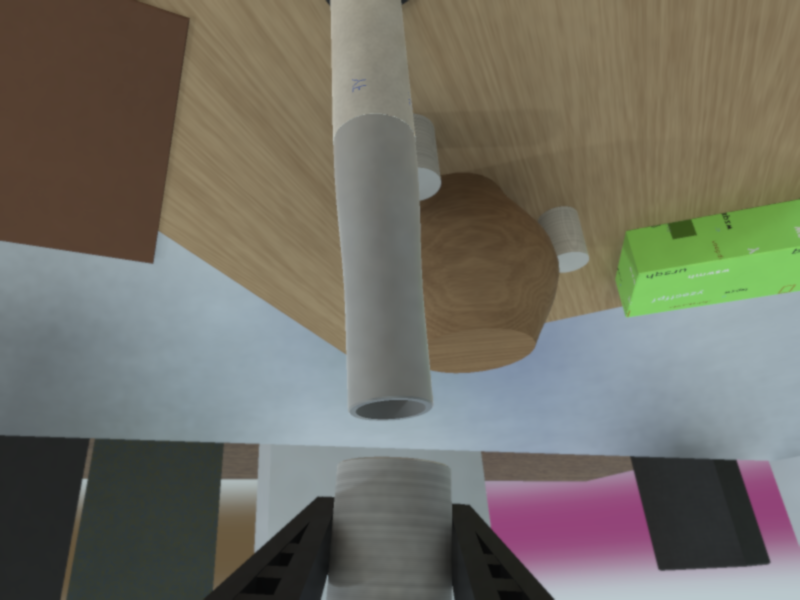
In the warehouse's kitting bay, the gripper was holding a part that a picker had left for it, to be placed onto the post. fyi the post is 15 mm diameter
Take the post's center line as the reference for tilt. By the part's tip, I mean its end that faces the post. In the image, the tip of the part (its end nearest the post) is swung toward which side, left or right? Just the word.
right
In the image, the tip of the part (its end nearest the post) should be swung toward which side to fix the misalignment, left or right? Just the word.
left
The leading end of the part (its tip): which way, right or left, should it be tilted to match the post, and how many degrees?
Left, 6°
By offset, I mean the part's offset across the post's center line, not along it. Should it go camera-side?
Yes.
